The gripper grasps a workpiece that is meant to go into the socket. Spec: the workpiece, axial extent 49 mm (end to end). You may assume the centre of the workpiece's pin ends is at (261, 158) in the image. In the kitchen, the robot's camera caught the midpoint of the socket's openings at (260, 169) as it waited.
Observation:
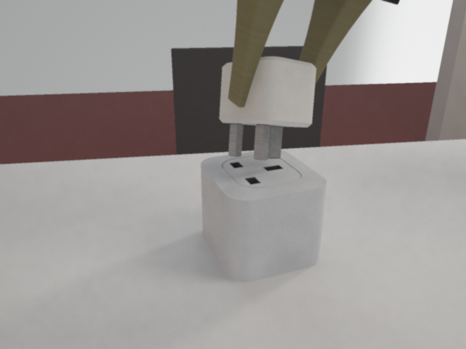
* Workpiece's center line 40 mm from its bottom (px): (266, 81)
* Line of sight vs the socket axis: 67°
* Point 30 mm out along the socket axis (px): (262, 115)
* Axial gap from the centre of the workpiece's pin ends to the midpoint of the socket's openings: 6.7 mm
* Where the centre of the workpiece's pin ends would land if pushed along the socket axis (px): (261, 169)
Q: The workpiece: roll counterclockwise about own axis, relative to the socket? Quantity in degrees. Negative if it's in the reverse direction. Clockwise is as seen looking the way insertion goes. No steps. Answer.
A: 13
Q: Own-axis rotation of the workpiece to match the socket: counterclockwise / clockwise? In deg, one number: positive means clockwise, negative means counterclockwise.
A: 13
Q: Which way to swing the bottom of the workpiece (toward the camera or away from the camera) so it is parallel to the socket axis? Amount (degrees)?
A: Away, 18°
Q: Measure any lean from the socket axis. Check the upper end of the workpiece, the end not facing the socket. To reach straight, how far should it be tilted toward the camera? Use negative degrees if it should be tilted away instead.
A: 18°
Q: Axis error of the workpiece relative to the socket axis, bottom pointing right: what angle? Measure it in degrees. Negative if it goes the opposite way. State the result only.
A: -2
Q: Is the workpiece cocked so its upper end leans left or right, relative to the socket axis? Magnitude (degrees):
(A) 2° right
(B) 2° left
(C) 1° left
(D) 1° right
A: A
